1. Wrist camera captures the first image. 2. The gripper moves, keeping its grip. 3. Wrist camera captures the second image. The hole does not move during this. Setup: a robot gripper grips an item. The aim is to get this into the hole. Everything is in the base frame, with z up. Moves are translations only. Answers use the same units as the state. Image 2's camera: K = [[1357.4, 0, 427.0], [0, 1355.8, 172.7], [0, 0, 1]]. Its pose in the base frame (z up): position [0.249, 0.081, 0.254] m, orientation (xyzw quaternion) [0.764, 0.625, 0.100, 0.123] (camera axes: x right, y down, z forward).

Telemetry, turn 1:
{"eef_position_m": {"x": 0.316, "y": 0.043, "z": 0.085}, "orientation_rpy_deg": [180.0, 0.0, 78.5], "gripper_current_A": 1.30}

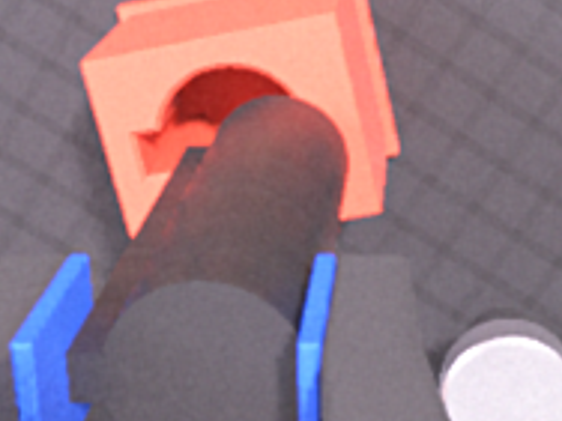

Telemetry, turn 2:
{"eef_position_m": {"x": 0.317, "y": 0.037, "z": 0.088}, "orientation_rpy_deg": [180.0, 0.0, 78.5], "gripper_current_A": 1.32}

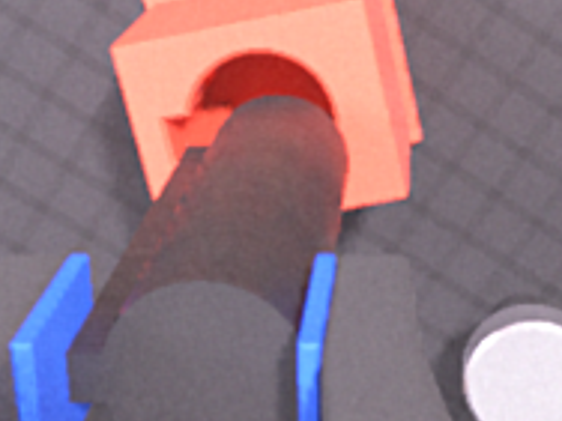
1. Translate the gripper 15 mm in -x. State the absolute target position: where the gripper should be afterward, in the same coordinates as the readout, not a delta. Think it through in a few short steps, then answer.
Now at {"x": 0.317, "y": 0.037, "z": 0.088}
Move by {"x": -0.015, "y": 0.000, "z": 0.000}
x: 0.317 - 0.015 = 0.302
y: 0.037 + 0.000 = 0.037
z: 0.088 + 0.000 = 0.088
Answer: {"x": 0.302, "y": 0.037, "z": 0.088}
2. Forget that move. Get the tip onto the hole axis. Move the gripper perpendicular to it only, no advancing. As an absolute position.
{"x": 0.310, "y": 0.035, "z": 0.088}
